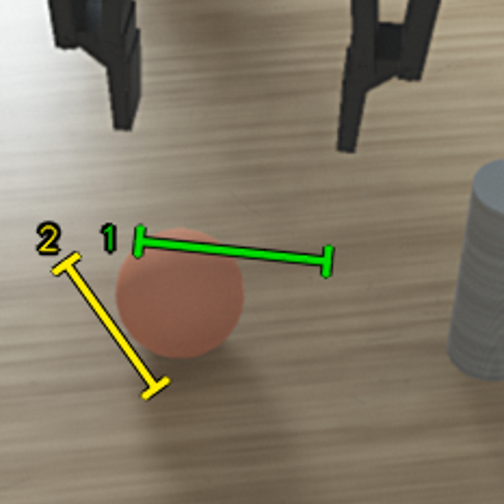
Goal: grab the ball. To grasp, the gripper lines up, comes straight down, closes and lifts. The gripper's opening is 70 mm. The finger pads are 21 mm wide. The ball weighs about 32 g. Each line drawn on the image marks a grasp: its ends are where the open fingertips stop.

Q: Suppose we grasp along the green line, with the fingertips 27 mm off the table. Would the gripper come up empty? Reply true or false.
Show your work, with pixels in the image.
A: Open fingertips: (139, 241) and (327, 261)
Way in: a finger hits the ball at (133, 250).
Answer: true
